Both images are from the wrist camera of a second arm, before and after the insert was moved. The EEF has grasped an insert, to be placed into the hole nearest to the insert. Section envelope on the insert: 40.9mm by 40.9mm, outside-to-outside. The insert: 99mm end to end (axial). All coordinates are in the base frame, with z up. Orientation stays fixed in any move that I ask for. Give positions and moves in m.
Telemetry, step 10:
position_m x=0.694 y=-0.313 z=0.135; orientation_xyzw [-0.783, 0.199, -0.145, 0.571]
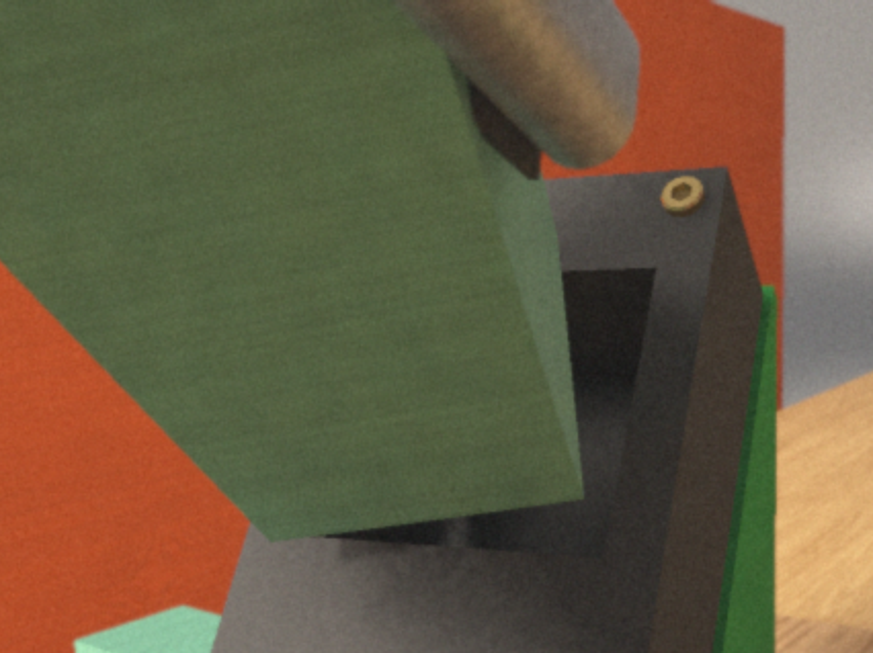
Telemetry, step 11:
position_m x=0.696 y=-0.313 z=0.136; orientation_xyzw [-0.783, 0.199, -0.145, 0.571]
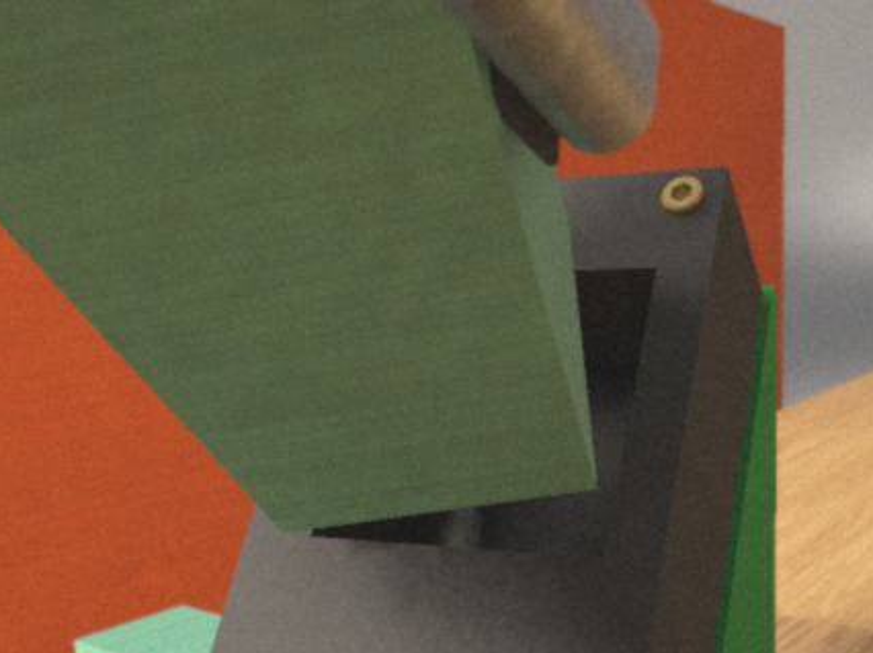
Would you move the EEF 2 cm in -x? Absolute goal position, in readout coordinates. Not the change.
x=0.676 y=-0.313 z=0.136
